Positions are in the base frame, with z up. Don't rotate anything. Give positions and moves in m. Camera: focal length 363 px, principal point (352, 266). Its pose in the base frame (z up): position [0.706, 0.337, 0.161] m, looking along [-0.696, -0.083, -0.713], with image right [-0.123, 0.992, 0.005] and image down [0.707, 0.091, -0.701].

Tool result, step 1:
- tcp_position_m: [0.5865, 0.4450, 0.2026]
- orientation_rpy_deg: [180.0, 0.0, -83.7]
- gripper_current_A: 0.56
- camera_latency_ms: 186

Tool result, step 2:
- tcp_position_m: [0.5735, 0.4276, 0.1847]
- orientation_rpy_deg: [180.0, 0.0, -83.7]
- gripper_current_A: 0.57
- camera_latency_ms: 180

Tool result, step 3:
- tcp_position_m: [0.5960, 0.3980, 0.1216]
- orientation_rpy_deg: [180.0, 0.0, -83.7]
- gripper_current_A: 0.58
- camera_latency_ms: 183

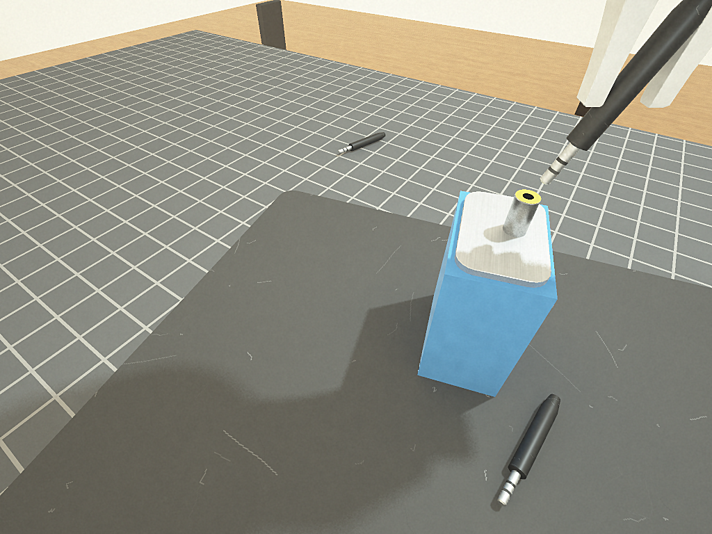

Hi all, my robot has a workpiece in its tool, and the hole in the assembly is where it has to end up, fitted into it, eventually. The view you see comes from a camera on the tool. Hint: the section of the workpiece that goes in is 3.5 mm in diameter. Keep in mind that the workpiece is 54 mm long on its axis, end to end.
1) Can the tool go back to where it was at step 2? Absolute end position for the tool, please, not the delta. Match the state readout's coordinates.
[0.5735, 0.4276, 0.1847]

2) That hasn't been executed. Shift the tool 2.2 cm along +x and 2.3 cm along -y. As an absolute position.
[0.6180, 0.3750, 0.1216]

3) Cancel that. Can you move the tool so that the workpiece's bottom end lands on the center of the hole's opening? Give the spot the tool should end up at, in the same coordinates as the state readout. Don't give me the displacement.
[0.5914, 0.3971, 0.1129]
